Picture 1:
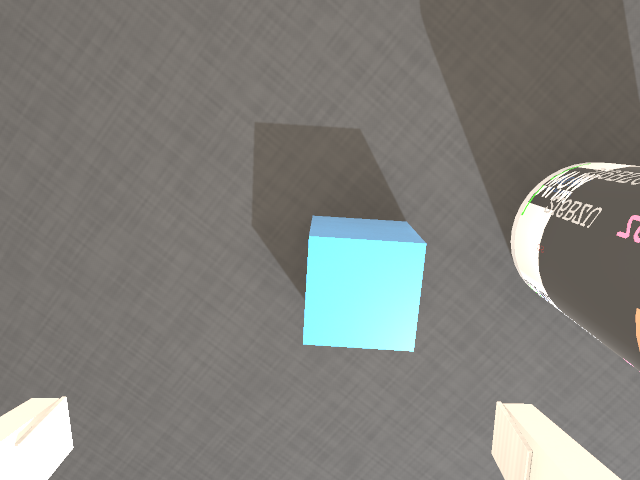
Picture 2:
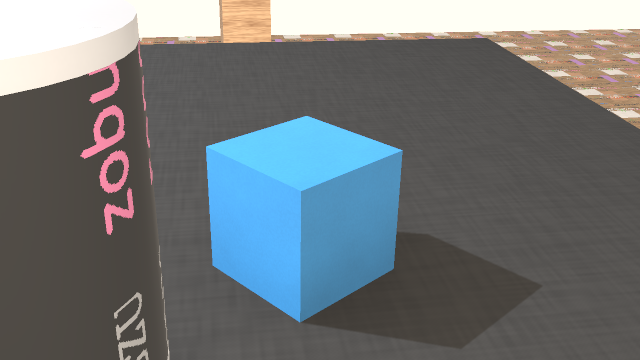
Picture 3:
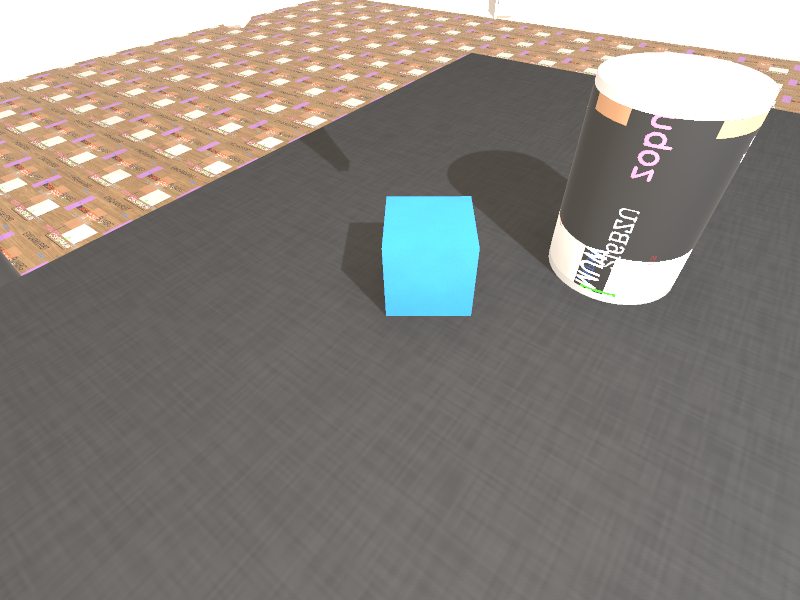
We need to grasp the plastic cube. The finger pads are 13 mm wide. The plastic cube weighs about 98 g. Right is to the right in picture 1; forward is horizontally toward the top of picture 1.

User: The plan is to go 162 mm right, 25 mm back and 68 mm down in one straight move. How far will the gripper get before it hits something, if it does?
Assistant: About 77 mm
